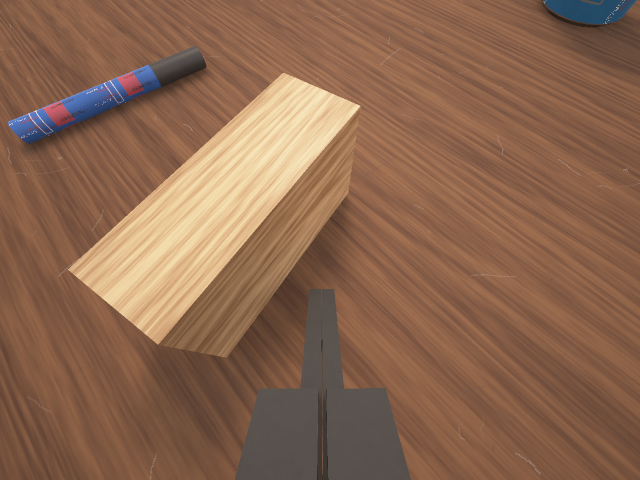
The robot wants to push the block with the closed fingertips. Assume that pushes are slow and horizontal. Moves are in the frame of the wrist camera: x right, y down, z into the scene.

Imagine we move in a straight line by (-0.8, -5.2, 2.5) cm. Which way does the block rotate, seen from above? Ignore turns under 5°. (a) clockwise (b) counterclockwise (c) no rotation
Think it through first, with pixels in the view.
The push goes from (321, 299) to (307, 202).
In the view, it goes mostly up.
The center of mass is at (254, 218). Projected to the push's height, it's at (263, 239).
The push's line passes right of the center of mass.
Pushing up, right of the center of mass, turns it counterclockwise.
Answer: b

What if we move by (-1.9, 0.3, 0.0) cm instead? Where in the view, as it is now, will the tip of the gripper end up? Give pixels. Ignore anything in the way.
(283, 305)
